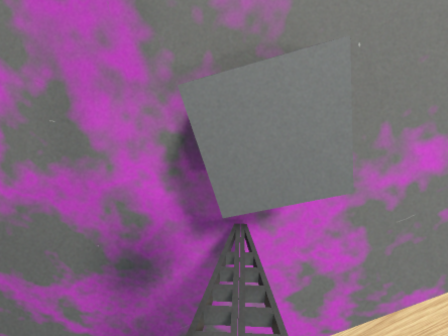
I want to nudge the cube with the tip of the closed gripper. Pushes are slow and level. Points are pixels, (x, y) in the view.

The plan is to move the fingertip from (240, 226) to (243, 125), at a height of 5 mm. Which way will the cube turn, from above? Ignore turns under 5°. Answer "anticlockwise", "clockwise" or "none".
clockwise
